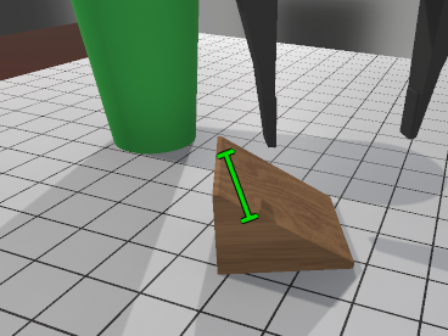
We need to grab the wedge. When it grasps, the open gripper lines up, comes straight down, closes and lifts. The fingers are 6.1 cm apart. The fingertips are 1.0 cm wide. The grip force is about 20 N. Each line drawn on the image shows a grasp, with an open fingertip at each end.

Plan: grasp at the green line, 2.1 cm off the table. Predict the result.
A finger hits the wedge on the way in.
